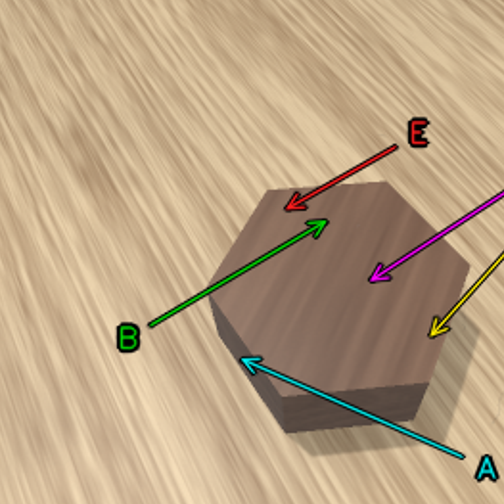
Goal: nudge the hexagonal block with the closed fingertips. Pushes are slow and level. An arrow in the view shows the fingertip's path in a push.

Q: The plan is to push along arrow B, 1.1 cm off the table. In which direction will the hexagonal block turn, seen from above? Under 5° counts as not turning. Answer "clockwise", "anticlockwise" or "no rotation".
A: clockwise
